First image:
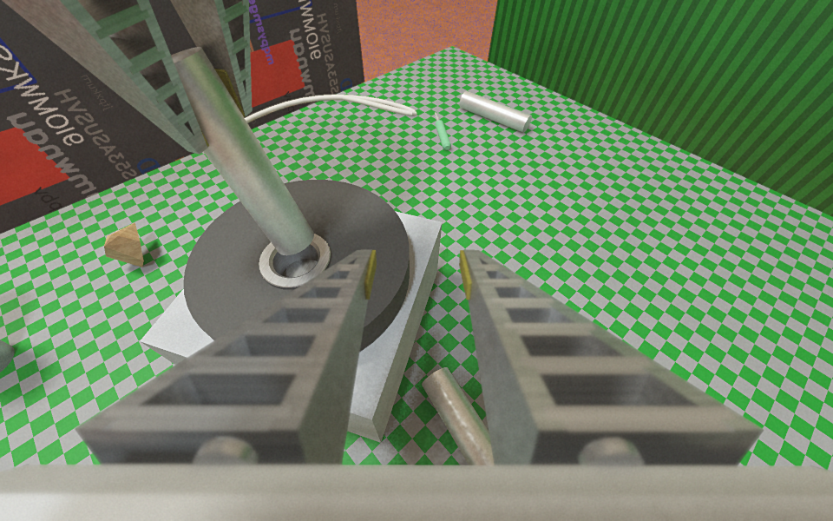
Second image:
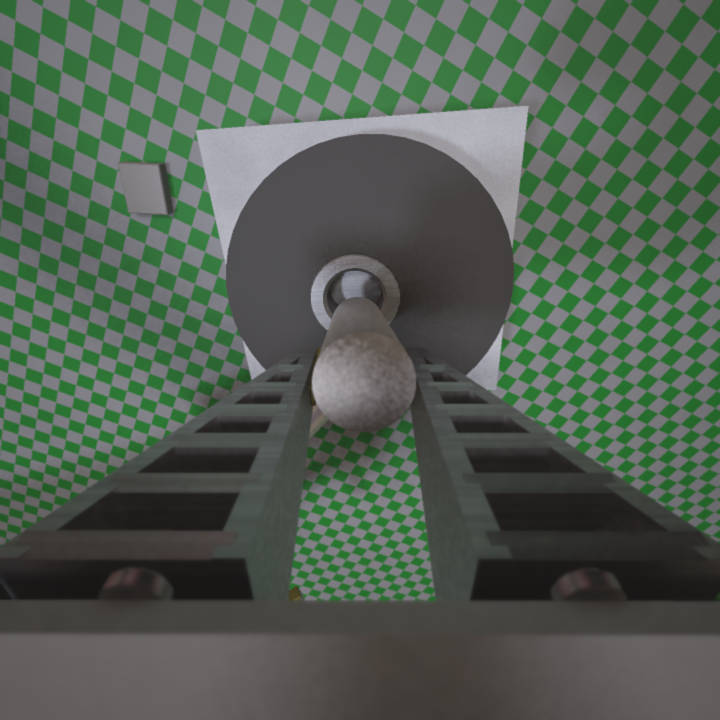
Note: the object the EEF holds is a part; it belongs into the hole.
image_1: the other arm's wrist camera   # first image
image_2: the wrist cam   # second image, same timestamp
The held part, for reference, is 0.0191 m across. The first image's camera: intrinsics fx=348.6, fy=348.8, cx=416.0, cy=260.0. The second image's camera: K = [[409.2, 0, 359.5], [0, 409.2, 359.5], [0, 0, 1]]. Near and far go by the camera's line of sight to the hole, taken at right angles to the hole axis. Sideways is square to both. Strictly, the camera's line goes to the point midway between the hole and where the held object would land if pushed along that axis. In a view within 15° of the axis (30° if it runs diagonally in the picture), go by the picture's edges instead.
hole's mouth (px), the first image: (294, 257)
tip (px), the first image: (295, 241)
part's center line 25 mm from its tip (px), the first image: (268, 200)
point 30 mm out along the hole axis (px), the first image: (276, 216)
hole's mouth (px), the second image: (355, 299)
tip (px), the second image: (357, 322)
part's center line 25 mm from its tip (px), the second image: (358, 332)
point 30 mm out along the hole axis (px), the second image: (353, 331)
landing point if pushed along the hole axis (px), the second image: (357, 309)
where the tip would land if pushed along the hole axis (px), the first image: (302, 257)

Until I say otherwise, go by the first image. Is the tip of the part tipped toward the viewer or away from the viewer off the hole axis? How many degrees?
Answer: toward, 13°

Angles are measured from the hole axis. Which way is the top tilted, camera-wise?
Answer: Away from the camera.

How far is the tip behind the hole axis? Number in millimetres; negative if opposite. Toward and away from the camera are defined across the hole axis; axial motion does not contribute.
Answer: -2.2

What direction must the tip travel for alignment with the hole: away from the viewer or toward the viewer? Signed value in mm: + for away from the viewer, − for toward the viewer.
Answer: 2.2

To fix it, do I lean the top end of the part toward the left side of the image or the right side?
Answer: Right side

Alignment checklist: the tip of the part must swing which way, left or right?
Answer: left
